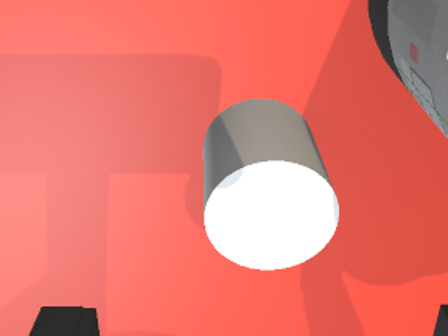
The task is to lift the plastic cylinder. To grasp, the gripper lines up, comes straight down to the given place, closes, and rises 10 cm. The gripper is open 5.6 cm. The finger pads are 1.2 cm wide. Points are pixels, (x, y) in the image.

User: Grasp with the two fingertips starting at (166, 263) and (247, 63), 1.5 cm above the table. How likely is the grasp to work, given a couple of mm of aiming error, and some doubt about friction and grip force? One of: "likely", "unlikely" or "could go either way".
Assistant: could go either way
